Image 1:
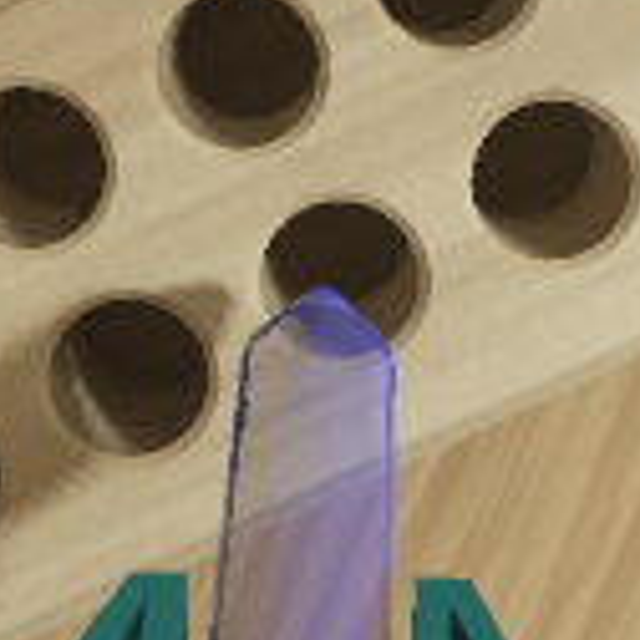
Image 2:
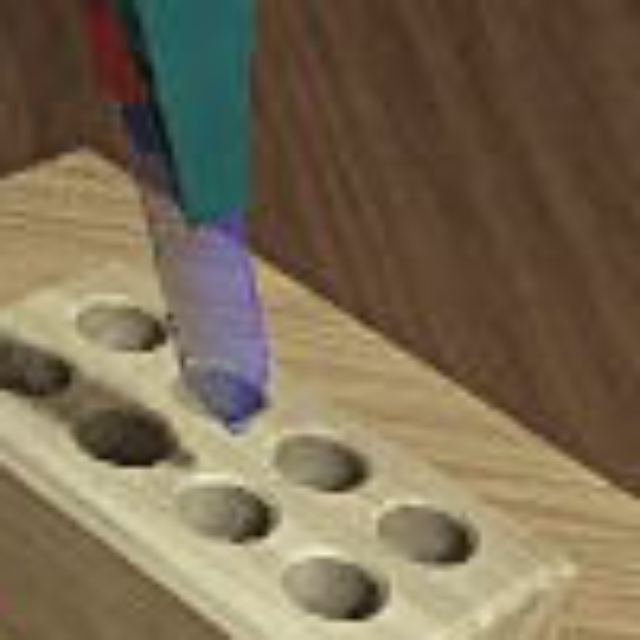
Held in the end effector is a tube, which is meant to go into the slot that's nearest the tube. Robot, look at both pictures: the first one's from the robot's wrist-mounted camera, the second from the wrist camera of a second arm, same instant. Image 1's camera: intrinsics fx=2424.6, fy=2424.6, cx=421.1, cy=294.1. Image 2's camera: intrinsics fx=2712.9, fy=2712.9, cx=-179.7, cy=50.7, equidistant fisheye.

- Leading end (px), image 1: [322, 302]
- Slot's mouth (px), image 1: [339, 281]
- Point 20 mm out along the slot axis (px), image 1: [341, 325]
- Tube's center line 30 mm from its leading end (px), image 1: [305, 554]
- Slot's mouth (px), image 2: [225, 506]
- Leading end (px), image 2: [239, 428]
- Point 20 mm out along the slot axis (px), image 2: [258, 371]
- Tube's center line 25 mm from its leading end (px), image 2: [203, 265]
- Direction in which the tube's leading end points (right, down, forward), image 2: [0.25, 0.82, 0.51]
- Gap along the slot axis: 10.8 mm
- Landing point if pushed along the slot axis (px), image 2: [222, 500]
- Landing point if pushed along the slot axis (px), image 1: [322, 280]
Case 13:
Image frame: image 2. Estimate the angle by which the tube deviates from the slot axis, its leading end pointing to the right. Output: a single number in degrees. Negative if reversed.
19.3
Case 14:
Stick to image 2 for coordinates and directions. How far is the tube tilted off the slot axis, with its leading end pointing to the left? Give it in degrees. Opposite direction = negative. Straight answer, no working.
-19.3
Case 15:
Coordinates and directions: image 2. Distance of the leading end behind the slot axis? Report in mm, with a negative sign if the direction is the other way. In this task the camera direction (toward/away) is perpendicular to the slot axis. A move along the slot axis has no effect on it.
1.1
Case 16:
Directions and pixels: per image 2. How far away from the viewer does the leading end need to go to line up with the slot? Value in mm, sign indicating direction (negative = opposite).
-1.1
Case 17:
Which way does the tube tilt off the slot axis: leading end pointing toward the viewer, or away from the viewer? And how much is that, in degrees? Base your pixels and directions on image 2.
Away, 9.3 deg
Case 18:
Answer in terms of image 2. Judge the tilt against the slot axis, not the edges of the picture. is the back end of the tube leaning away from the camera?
no
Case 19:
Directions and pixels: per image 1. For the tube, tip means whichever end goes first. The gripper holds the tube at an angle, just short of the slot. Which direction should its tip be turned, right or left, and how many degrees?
Left, 2.0 degrees
